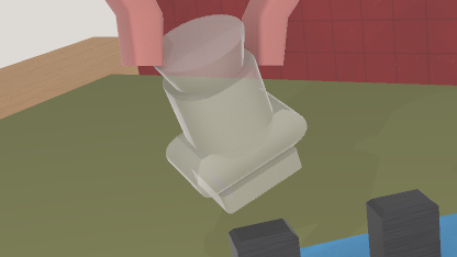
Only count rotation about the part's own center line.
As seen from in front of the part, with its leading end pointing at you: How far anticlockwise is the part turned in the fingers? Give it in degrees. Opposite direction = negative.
-6

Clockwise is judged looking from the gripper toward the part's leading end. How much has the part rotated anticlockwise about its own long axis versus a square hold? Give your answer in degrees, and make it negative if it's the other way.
6

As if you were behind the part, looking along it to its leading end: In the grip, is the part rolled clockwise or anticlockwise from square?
Anticlockwise

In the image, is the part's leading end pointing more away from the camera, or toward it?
Away

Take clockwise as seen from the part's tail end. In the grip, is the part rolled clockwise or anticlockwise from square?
Anticlockwise
